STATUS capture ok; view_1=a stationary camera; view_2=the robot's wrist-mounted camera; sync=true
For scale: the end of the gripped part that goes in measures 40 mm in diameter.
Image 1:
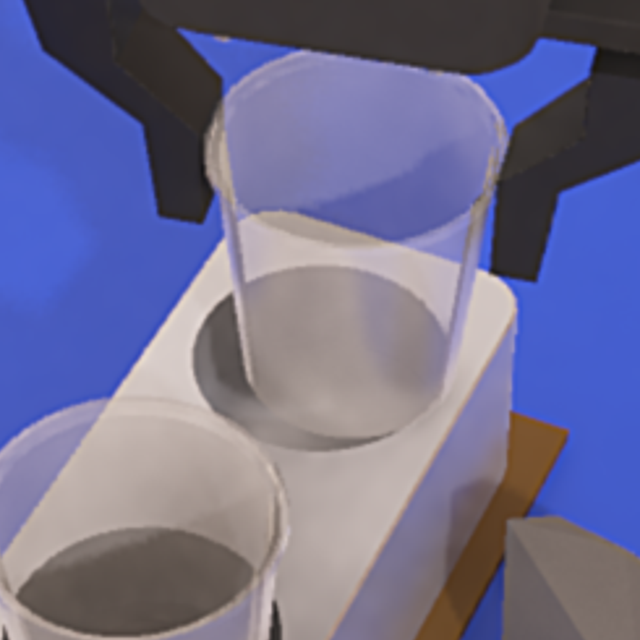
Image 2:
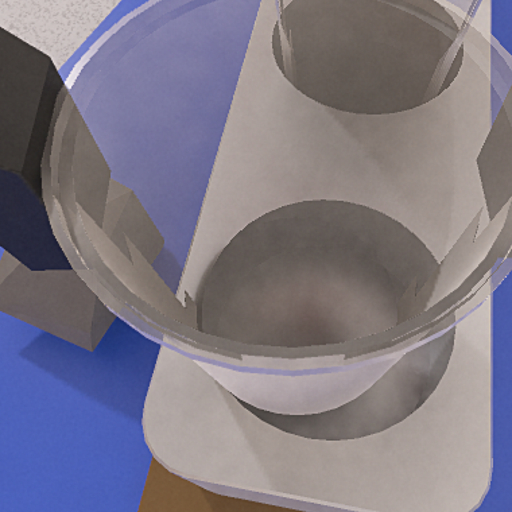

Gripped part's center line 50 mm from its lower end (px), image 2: (291, 146)
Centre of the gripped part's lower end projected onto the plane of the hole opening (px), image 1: (350, 360)
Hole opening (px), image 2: (327, 306)

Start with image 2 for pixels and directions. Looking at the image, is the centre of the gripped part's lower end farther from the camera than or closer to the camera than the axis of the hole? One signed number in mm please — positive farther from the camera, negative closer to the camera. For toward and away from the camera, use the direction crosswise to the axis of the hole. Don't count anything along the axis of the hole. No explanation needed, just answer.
-0.8
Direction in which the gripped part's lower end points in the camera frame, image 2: [0.03, 0.48, 0.88]
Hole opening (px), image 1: (319, 355)

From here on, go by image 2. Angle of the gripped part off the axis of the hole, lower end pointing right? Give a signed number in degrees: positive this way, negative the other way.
1
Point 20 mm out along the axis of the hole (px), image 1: (318, 279)
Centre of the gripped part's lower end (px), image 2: (296, 306)
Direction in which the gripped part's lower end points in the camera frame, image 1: [0.04, 0.66, 0.75]

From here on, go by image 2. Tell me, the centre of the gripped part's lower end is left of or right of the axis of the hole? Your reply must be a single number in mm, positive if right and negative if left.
-6.0

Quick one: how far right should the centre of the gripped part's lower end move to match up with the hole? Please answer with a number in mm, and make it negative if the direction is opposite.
6.0
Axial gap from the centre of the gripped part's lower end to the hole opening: 0.5 mm
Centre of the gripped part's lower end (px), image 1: (350, 358)
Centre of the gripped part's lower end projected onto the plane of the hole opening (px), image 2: (296, 307)
